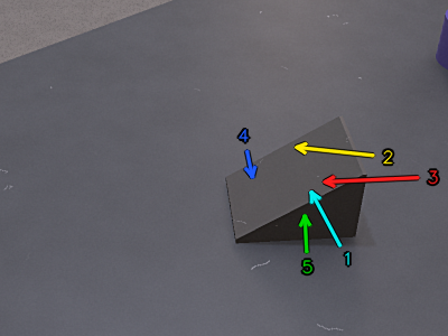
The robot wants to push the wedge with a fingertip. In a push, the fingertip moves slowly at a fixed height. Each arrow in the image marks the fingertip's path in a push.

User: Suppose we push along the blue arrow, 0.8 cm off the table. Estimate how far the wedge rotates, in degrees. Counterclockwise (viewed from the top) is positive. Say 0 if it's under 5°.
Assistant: 19
